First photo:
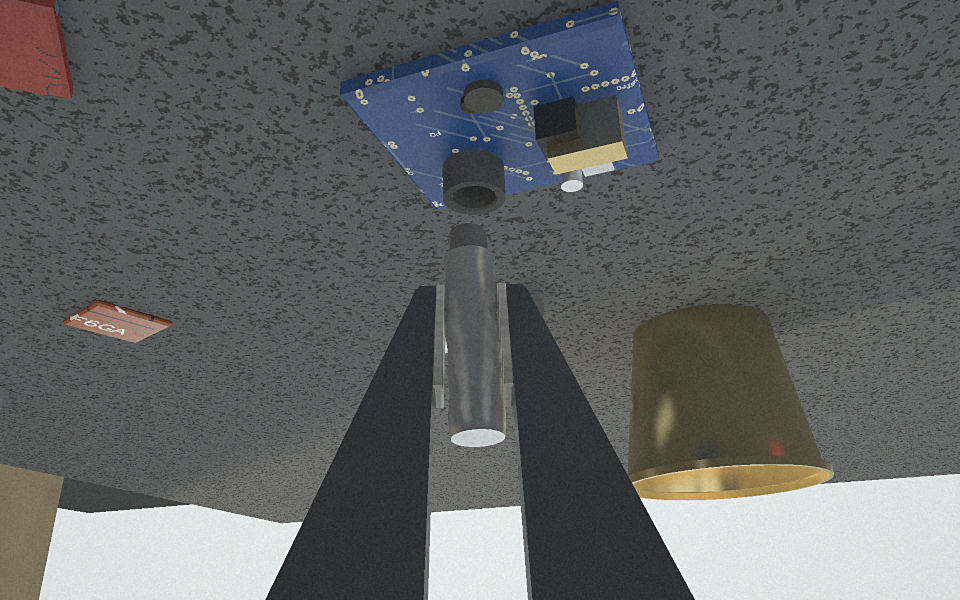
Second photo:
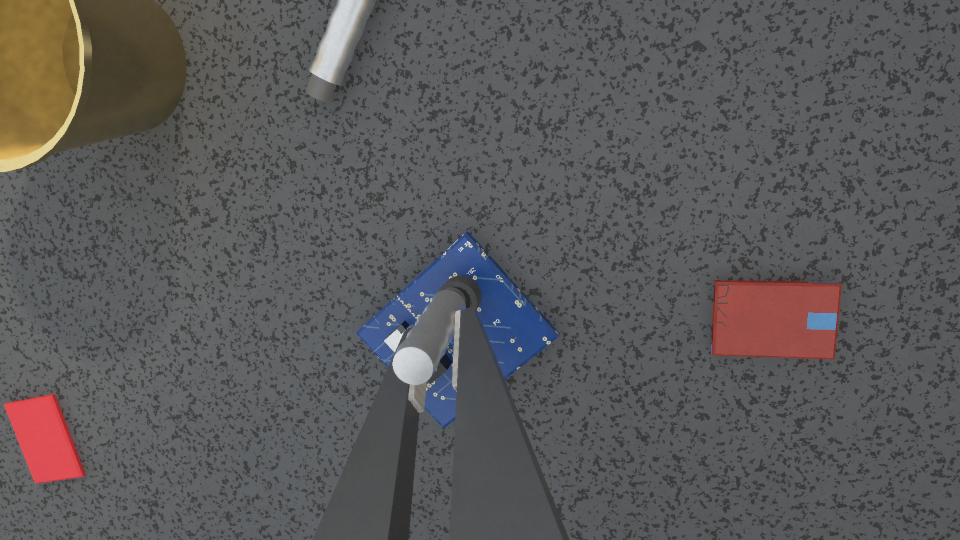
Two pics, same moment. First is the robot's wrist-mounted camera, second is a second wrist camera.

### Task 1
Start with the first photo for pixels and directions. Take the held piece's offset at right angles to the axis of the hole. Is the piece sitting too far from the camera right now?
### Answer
Yes
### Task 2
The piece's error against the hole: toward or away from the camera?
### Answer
Away
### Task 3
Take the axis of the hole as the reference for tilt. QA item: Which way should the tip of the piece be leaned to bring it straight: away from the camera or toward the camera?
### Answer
The tip should be leaned 5° toward the camera.
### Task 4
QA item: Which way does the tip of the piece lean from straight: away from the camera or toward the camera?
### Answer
The tip leans 5° away from the camera.
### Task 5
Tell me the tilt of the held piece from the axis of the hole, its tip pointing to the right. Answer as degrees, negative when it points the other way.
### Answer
-1
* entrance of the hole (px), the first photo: (474, 198)
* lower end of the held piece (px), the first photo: (467, 233)
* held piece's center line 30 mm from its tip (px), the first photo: (476, 405)
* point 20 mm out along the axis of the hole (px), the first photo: (477, 310)
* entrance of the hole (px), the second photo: (456, 301)
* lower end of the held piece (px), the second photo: (452, 299)
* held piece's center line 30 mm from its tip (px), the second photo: (419, 354)
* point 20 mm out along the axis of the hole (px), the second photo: (435, 326)
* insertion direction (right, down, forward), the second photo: [0.18, -0.22, 0.96]
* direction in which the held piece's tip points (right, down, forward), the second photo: [0.17, -0.31, 0.94]
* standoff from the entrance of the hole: 5.5 mm
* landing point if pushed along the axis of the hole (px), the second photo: (457, 293)
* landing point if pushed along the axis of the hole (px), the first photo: (467, 204)
